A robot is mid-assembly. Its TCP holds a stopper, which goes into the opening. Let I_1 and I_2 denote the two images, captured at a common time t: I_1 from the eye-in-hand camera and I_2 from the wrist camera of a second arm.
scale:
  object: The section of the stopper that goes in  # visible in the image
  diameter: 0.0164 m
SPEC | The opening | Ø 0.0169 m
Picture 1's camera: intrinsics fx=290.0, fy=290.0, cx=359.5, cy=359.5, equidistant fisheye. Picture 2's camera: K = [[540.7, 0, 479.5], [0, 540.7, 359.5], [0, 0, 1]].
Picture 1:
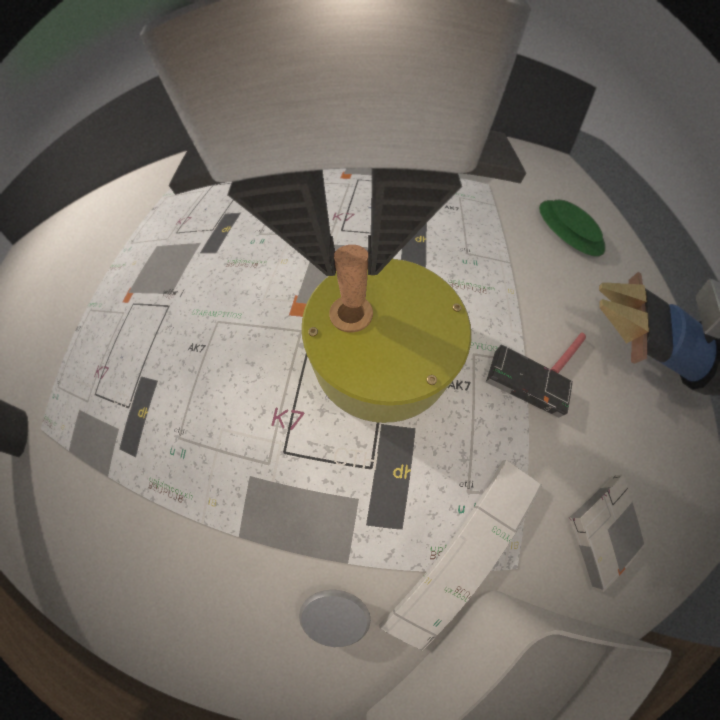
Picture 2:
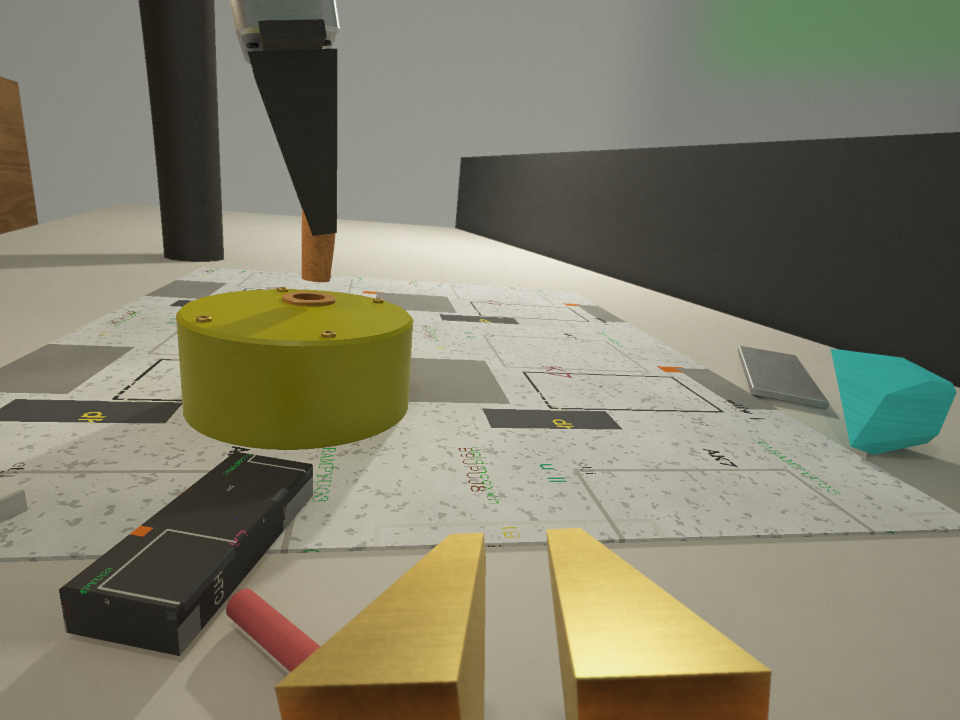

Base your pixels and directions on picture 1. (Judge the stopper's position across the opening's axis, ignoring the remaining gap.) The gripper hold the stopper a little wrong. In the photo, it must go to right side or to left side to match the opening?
Left side

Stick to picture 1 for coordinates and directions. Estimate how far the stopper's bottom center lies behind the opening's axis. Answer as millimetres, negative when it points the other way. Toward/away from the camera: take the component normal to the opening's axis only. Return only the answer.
3.2

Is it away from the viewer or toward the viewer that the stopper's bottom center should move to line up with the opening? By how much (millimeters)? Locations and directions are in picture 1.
3.2 mm toward
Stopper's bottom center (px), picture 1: (353,298)
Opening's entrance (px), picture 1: (351,311)
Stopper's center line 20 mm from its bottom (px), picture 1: (352,275)
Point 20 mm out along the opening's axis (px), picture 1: (349,292)
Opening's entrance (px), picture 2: (309,296)
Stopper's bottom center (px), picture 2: (315,279)
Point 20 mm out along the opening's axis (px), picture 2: (309,259)
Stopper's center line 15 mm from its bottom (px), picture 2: (317,251)
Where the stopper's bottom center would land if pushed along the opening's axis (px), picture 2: (315,297)
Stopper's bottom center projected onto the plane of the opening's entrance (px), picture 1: (354,307)
